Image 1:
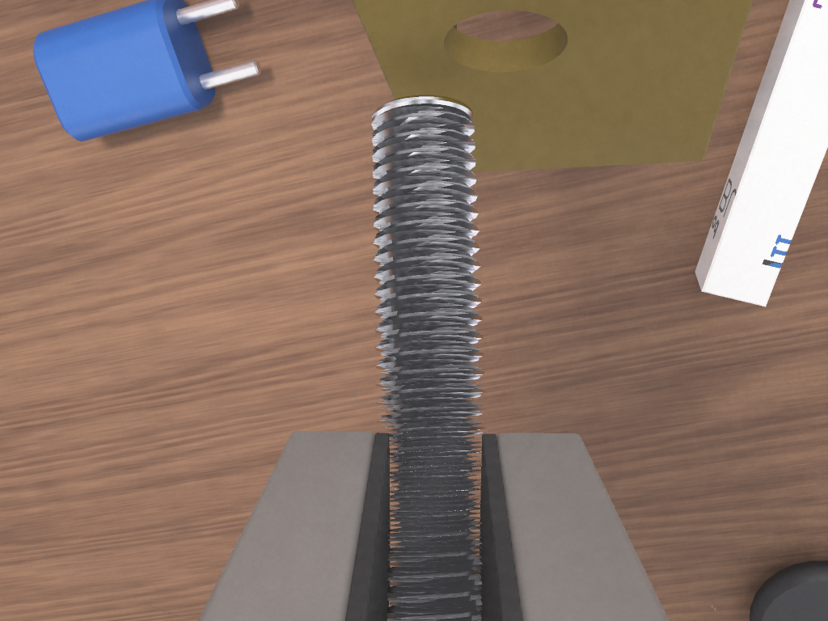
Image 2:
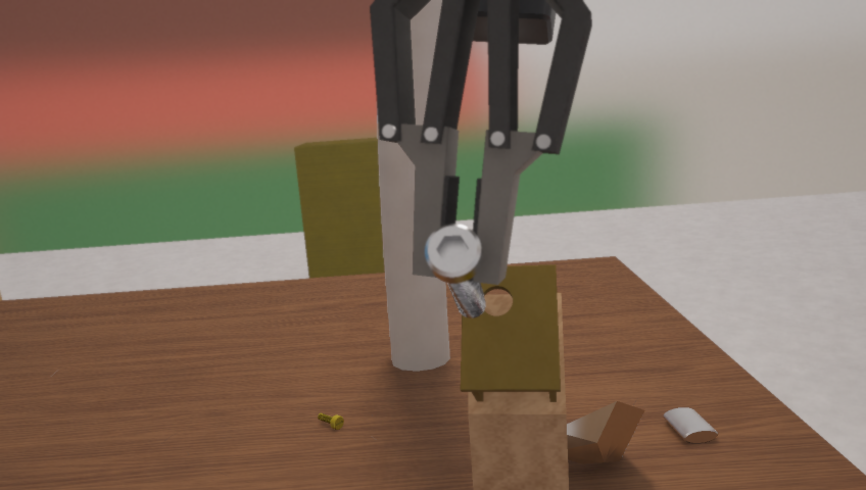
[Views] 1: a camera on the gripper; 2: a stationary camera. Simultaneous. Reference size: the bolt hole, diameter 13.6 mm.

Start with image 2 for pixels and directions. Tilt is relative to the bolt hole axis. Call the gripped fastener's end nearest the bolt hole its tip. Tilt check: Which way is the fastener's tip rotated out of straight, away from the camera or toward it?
The tip is rotated 4° away from the camera.

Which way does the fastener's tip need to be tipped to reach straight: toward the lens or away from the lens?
Toward the lens, by 4°.

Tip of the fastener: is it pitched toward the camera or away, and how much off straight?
Away, 4°

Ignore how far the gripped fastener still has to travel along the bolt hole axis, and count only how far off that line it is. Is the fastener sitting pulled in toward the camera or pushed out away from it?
Pulled in toward the camera, 0.8 mm.

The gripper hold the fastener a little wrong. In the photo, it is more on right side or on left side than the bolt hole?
Left side

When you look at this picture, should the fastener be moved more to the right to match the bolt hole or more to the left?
right

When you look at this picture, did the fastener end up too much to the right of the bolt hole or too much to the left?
left
